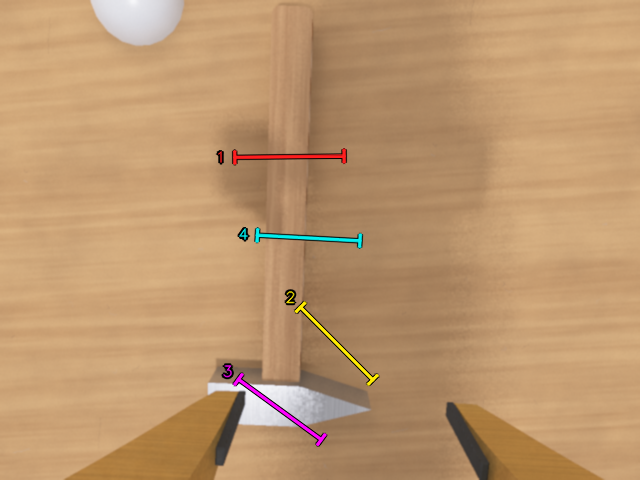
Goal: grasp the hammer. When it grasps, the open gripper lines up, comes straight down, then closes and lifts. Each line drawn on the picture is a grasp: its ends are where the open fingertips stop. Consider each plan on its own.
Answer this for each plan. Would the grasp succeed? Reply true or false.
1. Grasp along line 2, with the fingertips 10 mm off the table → false
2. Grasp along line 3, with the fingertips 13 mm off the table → false
